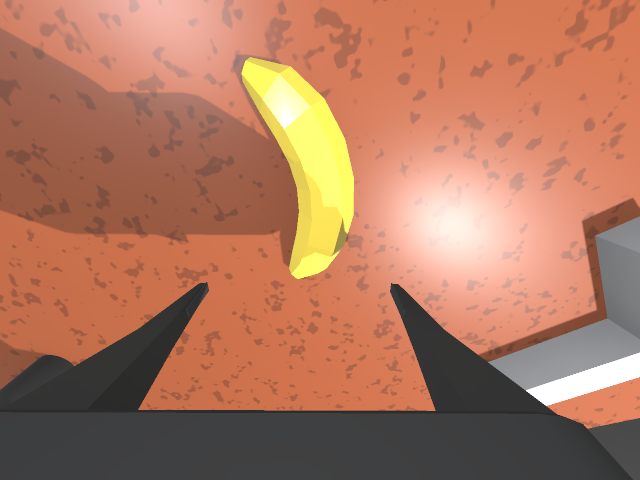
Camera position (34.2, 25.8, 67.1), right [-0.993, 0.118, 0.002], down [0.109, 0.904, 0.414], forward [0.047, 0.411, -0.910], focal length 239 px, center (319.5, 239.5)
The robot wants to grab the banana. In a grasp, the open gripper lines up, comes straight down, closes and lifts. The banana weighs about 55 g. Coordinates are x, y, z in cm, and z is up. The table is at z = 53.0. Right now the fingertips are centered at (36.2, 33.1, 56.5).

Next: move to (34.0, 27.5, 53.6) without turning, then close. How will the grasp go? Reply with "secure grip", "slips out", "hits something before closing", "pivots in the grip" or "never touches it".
secure grip

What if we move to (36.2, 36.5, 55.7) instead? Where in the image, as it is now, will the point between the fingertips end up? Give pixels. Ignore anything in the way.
(308, 322)
